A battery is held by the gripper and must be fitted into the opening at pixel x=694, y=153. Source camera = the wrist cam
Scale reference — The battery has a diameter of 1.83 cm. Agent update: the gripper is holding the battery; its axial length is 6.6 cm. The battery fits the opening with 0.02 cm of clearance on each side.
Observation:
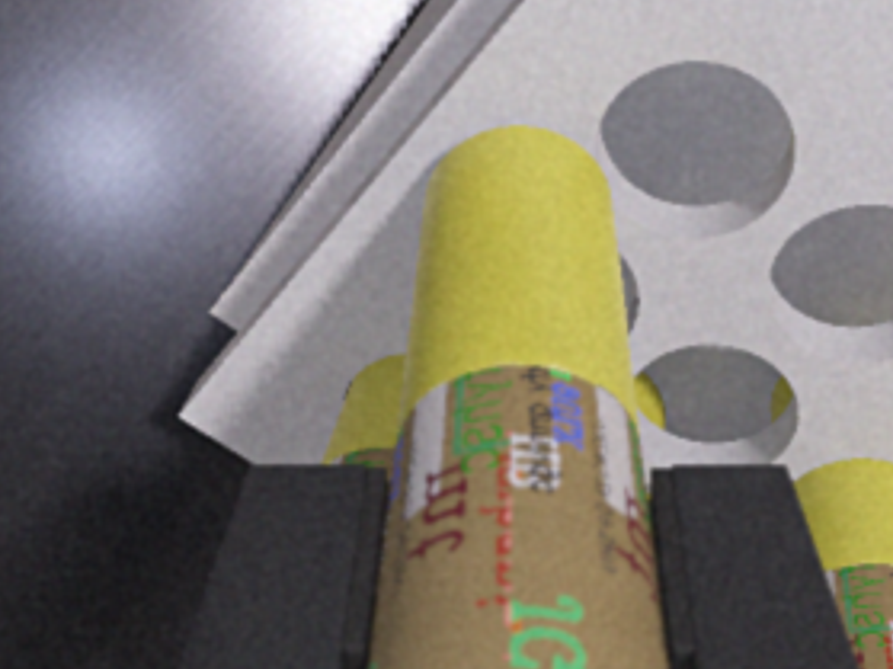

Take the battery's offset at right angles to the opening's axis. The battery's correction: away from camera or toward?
Toward the camera.
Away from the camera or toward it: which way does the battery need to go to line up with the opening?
toward
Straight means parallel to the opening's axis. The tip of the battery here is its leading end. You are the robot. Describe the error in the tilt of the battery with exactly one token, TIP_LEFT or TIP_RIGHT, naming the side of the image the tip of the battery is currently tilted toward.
TIP_LEFT
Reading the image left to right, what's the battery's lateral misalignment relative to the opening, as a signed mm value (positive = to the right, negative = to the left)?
-15.8 mm
